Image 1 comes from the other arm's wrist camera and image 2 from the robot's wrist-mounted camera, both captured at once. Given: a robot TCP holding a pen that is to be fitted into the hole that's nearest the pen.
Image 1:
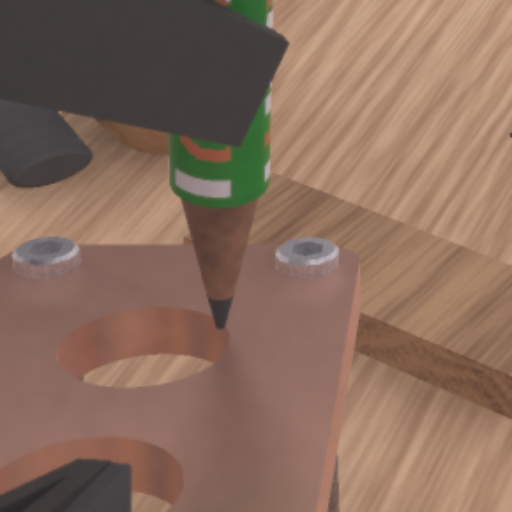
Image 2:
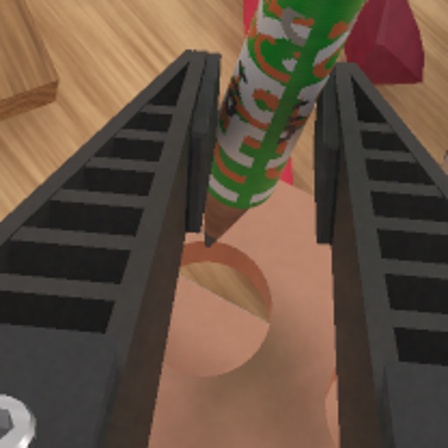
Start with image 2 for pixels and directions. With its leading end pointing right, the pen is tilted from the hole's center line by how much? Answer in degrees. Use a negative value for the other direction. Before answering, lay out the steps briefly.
Leading end at (207, 244)
30 mm back along its center line: (265, 107)
If it were straight, that would be at (207, 100)
The difference has a component of 57.7 px right
At about 9.44 px/mm, that's 57.7 / 9.44 = 6.1 mm
Its tail end leans asin(6.1 / 30) = 12° that way, so its leading end points left
Answer: -12

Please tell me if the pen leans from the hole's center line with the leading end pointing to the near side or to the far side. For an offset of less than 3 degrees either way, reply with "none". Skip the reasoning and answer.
none

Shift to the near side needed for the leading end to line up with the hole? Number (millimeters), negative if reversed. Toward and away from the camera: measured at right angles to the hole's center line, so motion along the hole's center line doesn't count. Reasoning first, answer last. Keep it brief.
Image 2: leading end at (207, 244), hole at (205, 304)
Image 1: leading end at (220, 326), hole at (144, 345)
Let g be the gap along the axis, d the offset away from image 2's camera, and s the offset to the right in image 2
s ≈ 0.3 mm
In image 2 it looks 6.9 mm out along the axis: 0.42 g + 0.91 d = 6.9
In image 1 it looks 1.0 mm out along the axis: 0.88 g + 0.12 d - 0.45 s = 1.0
Solving: g = 0.3 mm, d = 7.5 mm
Answer: 7.5

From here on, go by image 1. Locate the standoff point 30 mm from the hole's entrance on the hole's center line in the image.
(119, 47)

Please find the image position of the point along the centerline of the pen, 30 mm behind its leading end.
(219, 60)

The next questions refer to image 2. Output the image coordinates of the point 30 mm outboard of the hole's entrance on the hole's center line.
(204, 164)

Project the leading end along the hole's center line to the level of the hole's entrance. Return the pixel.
(207, 245)

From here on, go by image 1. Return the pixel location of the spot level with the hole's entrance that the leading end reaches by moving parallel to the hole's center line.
(220, 328)
